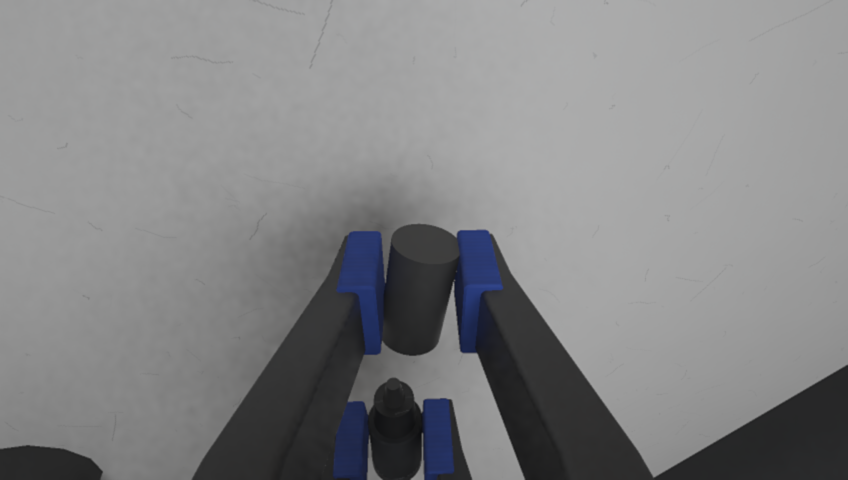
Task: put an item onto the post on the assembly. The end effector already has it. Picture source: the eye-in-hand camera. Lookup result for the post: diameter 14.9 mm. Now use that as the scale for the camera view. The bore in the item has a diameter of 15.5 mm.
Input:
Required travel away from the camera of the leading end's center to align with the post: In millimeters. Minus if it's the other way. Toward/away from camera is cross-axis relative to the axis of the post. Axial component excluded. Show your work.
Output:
Leading end at (409, 332), post at (393, 383)
Gap along the axis ≈ 23.2 mm
Pushed straight on, it lands at (409, 378)
Its miss has a component of 4.1 px farther from the camera
Scale that way ≈ 2.78 px/mm
Offset = 4.1 / 2.78 = 1.5 mm
Answer: -1.5

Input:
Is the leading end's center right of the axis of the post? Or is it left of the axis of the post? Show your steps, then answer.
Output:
Leading end at (409, 332), post at (393, 383)
Gap along the axis ≈ 23.2 mm
Pushed straight on, it lands at (409, 378)
Its miss has a component of 16.9 px right
Scale that way ≈ 3.14 px/mm
Offset = 16.9 / 3.14 = 5.4 mm
Answer: Right

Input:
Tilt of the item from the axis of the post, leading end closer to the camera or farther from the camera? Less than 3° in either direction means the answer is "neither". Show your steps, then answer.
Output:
Leading end at (409, 332)
30 mm back along its center line: (425, 247)
If it were straight, that would be at (408, 253)
The difference has a component of 7.7 px farther from the camera
At about 2.67 px/mm, that's 7.7 / 2.67 = 2.9 mm
Its rear end leans asin(2.9 / 30) = 6° that way, so its leading end points closer to the camera
Answer: Closer

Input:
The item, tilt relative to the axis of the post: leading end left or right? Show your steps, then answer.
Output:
Leading end at (409, 332)
30 mm back along its center line: (425, 247)
If it were straight, that would be at (408, 253)
The difference has a component of 17.9 px right
At about 4.07 px/mm, that's 17.9 / 4.07 = 4.4 mm
Its rear end leans asin(4.4 / 30) = 8° that way, so its leading end points left
Answer: Left

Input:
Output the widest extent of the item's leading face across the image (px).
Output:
61 px

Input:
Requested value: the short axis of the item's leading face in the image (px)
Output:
44 px

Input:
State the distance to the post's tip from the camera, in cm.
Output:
14.3 cm

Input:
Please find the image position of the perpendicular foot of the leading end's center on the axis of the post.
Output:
(390, 337)

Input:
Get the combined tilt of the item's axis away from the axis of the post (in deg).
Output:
10°
